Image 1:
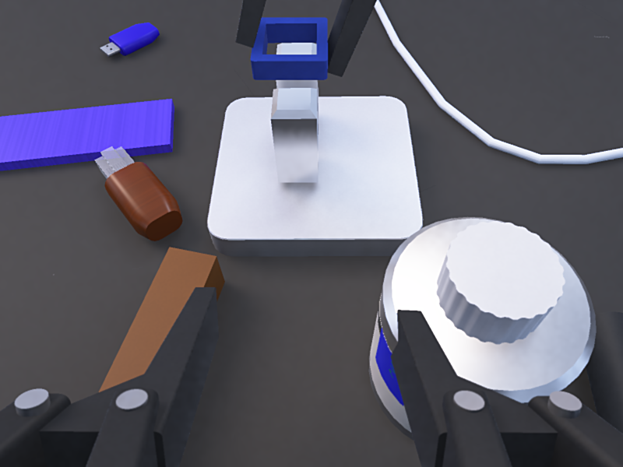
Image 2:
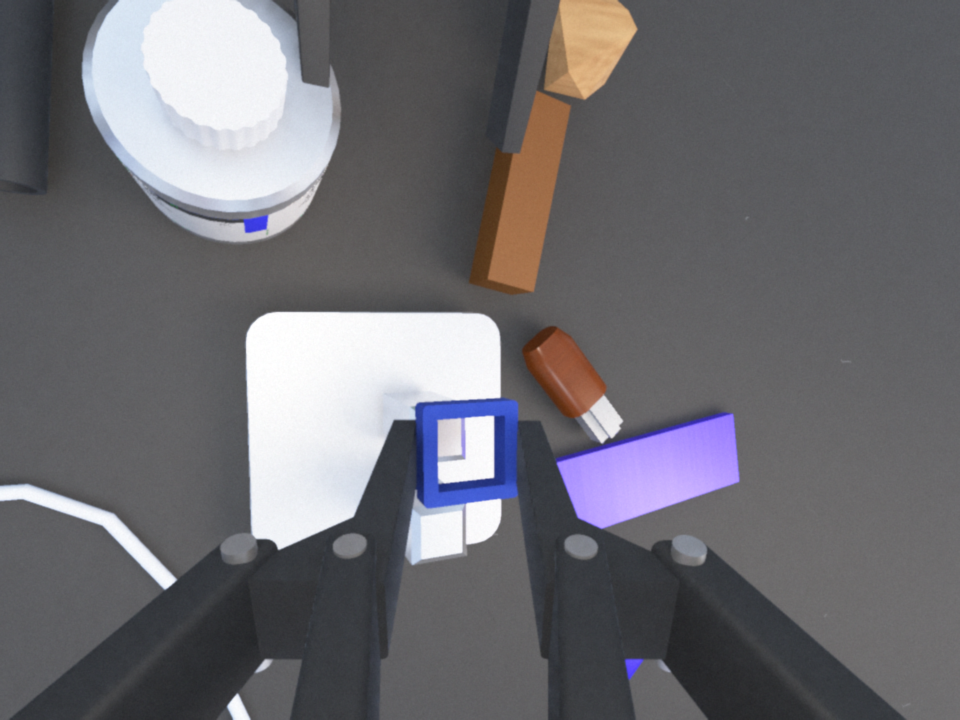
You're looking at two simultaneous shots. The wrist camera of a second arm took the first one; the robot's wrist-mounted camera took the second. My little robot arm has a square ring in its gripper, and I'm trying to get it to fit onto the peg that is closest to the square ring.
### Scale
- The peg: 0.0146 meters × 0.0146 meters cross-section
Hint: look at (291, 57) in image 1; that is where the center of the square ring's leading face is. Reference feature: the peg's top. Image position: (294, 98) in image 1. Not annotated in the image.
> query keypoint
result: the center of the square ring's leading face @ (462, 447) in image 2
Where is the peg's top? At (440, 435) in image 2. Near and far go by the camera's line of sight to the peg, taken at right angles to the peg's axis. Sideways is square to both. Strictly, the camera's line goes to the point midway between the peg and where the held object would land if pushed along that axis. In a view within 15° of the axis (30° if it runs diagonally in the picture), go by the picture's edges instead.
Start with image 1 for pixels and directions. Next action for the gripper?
It's lined up and straight, so guide it straight on.
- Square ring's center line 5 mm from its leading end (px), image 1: (290, 42)
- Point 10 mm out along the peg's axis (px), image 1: (292, 72)
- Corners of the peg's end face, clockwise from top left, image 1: (278, 88), (310, 87), (310, 109), (276, 109)
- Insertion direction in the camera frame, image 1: [0.02, 0.58, 0.82]
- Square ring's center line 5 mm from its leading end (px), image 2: (470, 451)
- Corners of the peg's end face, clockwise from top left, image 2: (419, 415), (460, 412), (461, 454), (420, 458)
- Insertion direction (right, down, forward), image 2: [-0.38, -0.05, 0.92]
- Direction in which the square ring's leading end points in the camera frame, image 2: [-0.37, -0.05, 0.93]
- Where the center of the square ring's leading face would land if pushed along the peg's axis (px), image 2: (440, 435)
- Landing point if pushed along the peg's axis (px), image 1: (294, 98)

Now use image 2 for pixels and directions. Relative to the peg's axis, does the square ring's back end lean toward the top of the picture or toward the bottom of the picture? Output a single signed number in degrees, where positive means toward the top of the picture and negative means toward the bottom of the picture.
0
